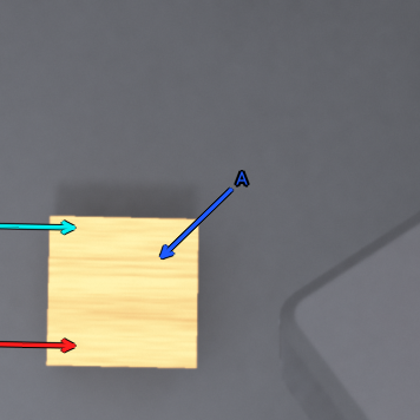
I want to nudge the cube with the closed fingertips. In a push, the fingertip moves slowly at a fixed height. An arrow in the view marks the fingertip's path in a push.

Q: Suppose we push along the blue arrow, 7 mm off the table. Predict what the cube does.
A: It slides along with almost no turn.
